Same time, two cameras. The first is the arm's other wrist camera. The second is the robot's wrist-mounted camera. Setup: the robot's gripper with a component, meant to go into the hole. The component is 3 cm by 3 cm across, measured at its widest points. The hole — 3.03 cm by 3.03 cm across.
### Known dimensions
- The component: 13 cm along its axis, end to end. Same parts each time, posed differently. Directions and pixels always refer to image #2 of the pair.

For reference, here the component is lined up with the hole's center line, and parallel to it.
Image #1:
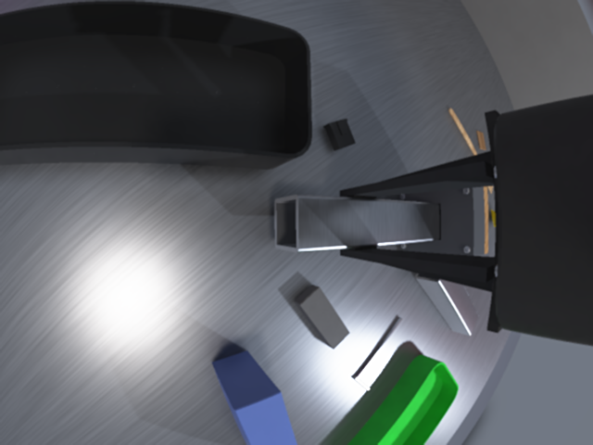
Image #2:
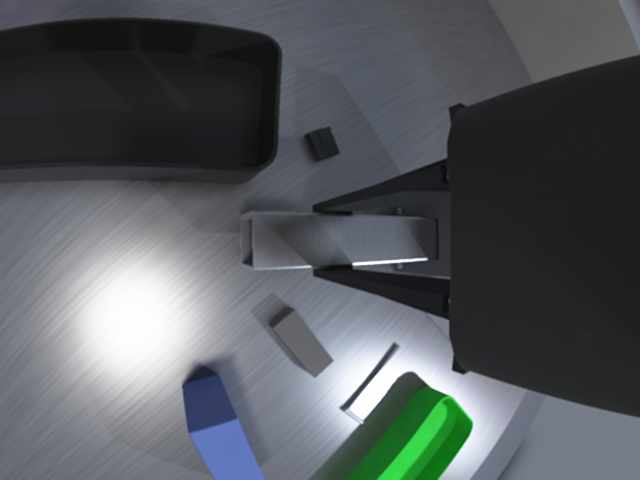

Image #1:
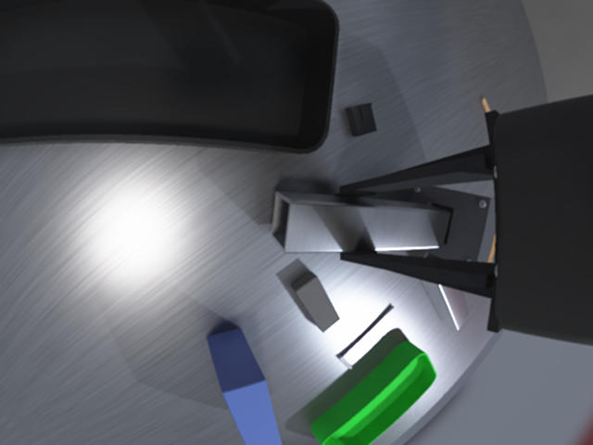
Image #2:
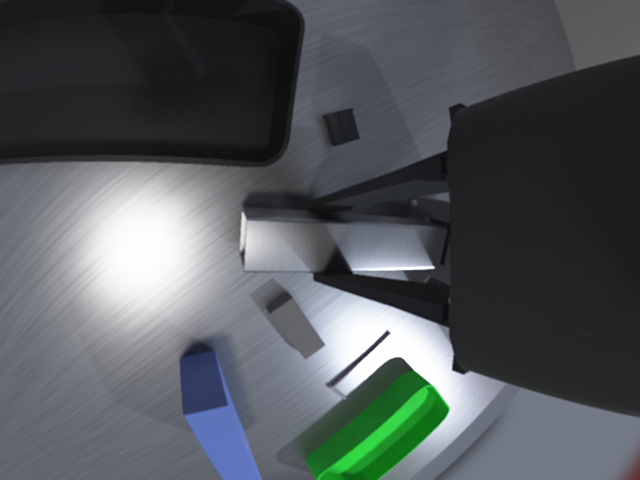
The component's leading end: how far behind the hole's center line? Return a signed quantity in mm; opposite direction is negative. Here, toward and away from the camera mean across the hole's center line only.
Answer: 1
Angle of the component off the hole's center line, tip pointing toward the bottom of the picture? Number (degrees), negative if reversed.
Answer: 1
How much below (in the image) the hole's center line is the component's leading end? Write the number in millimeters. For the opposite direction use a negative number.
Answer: 2
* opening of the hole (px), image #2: [433, 239]
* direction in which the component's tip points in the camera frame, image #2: [0.93, 0.03, 0.36]

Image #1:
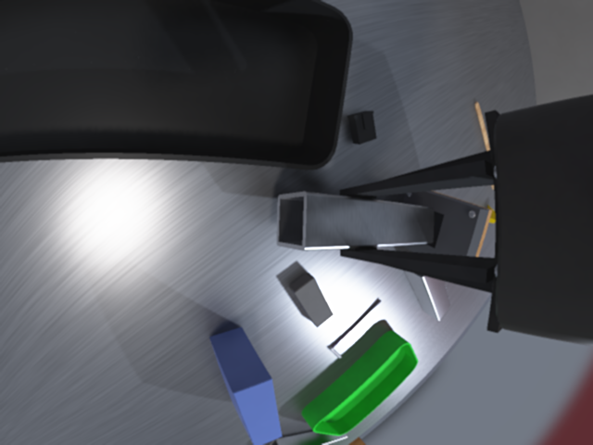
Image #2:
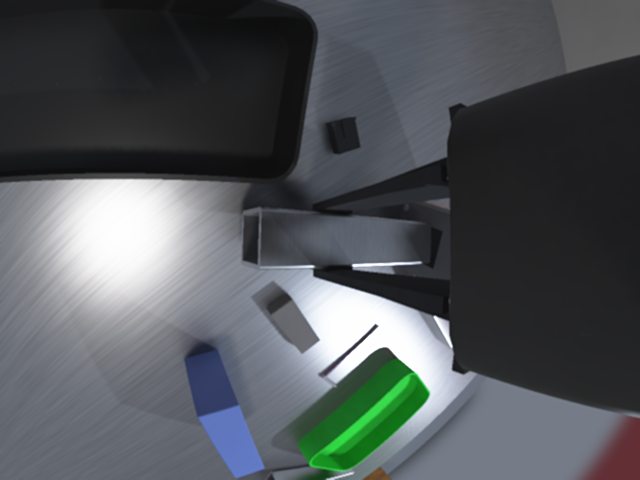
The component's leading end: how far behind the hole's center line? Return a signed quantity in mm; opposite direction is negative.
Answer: 3
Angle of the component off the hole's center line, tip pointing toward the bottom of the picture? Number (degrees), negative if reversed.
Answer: 3
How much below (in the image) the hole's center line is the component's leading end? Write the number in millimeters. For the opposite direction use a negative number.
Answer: -1
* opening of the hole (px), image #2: [423, 244]
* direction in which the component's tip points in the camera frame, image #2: [0.84, 0.02, 0.54]

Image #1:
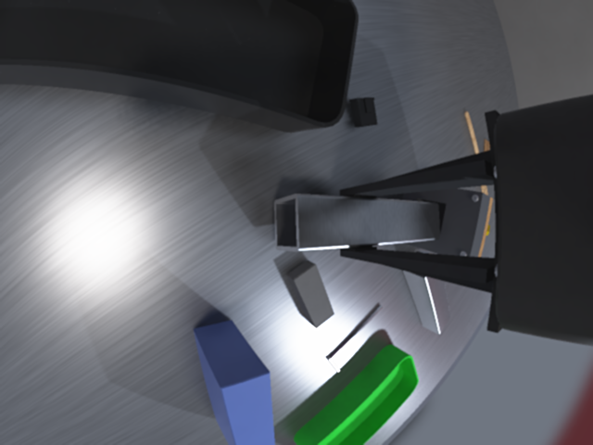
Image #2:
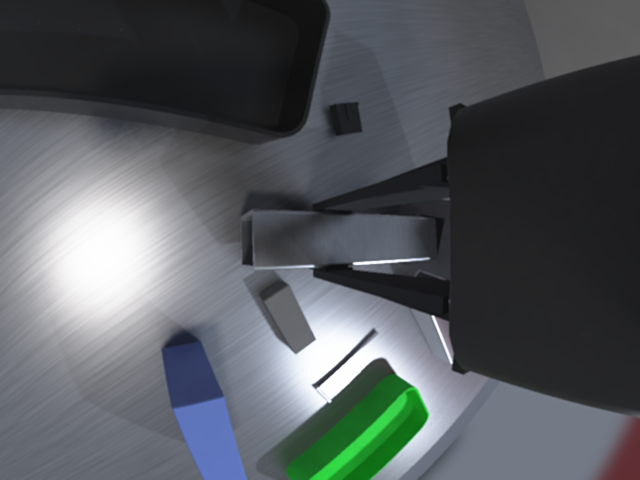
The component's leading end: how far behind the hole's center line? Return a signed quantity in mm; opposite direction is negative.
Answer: 1
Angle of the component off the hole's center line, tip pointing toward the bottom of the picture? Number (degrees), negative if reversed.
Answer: -6
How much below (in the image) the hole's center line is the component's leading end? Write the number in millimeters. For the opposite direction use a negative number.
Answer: 4
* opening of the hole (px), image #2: [424, 235]
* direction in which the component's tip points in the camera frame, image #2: [0.88, -0.01, 0.47]
